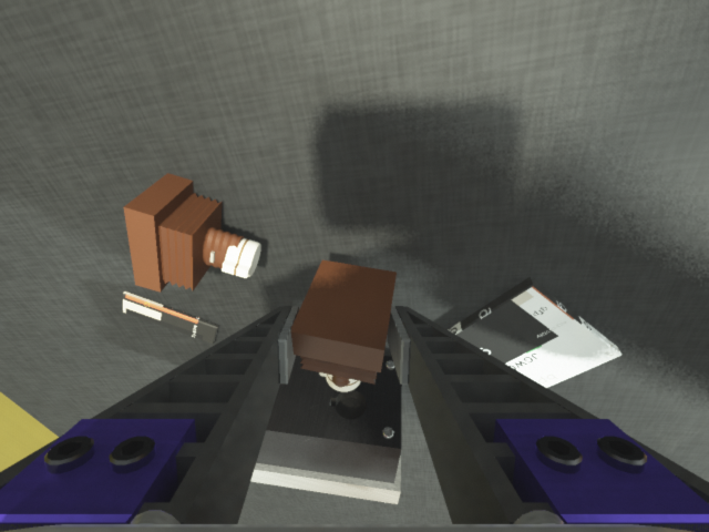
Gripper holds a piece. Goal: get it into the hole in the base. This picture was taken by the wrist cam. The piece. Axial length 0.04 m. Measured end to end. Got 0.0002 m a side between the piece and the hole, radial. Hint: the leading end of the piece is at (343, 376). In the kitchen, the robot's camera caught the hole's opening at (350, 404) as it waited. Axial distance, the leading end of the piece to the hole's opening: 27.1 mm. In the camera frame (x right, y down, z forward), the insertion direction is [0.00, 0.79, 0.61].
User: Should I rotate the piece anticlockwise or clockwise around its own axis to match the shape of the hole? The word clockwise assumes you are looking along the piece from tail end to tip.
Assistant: anticlockwise
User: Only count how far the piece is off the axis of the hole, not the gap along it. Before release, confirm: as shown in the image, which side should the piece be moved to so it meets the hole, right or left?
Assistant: Right
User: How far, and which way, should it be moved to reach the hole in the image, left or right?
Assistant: 2.9 mm right
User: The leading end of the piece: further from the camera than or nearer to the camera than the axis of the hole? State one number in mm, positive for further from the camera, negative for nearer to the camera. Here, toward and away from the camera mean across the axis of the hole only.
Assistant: -4.9
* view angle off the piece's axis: 35.2°
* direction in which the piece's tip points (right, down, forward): [-0.04, 0.80, 0.60]
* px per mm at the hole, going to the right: 2.3
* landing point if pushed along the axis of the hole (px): (343, 414)
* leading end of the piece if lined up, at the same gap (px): (351, 366)
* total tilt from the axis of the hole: 2.4°
